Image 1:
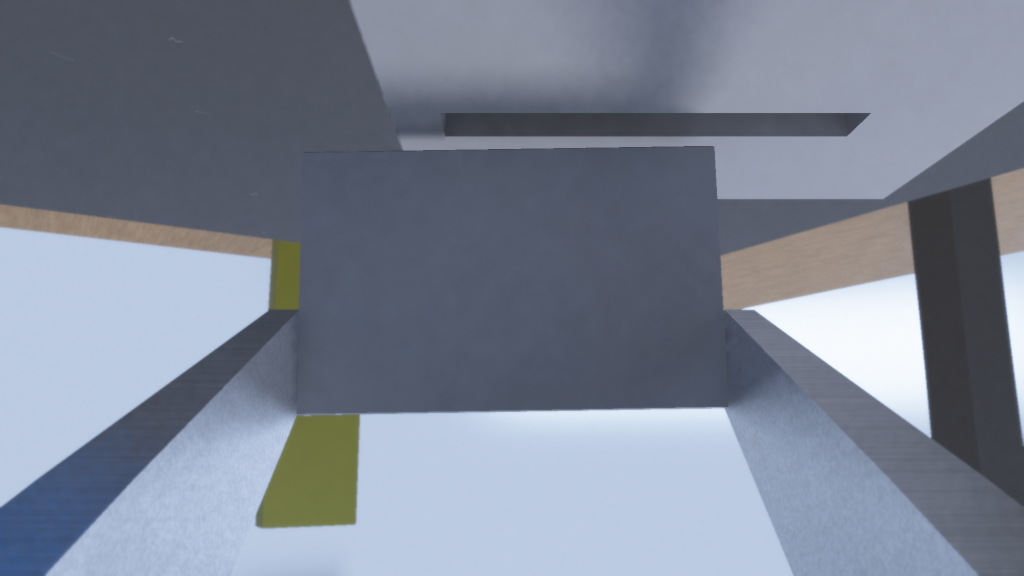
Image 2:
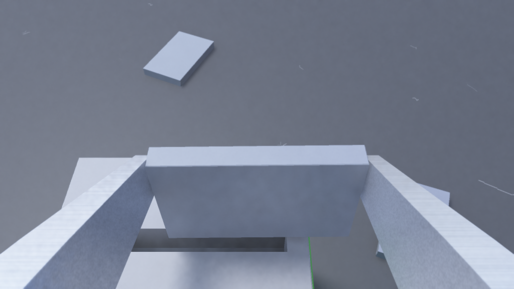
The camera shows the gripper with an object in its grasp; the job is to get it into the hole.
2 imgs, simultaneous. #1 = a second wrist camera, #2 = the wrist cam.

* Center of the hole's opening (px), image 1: (650, 125)
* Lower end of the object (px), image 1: (508, 156)
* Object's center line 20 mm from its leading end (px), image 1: (510, 290)
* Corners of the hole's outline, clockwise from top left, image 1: (440, 113), (871, 113), (847, 136), (445, 136)
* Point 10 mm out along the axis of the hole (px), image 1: (653, 190)
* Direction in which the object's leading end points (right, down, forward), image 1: [-0.02, -0.99, 0.15]
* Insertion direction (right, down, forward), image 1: [0.00, -0.98, 0.20]
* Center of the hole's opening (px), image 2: (197, 239)
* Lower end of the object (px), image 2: (258, 228)
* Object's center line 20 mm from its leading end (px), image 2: (257, 193)
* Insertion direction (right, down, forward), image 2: [0.00, 0.64, 0.77]
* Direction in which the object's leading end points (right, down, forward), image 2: [0.02, 0.67, 0.74]
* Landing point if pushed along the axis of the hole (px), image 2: (258, 233)
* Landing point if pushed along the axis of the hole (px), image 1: (508, 131)

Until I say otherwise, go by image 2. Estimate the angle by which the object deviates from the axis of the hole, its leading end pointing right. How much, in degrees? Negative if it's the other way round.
0

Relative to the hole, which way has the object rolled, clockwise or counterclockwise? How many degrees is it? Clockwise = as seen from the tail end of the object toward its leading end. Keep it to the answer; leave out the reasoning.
0°

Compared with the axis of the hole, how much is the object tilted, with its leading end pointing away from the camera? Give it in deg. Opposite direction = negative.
-3

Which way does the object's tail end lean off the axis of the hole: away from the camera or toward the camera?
Away

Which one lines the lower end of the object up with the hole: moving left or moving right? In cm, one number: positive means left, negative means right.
+2.08

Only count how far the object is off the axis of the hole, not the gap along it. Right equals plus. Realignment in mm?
-20.8 mm
